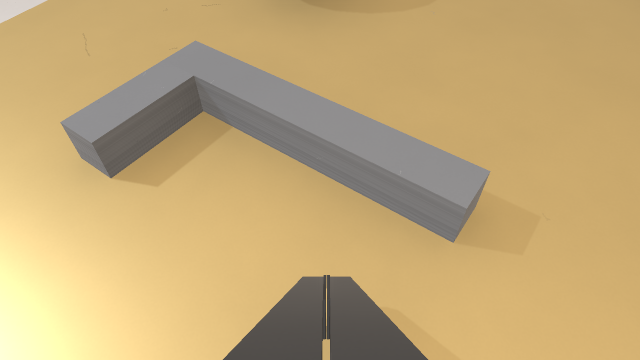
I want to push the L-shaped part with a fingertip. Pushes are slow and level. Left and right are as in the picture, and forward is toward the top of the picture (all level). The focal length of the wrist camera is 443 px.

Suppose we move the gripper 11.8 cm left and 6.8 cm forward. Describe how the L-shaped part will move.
It slides along with almost no turn.

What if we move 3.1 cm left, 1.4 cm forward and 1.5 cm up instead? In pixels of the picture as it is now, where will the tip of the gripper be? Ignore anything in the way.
(218, 222)
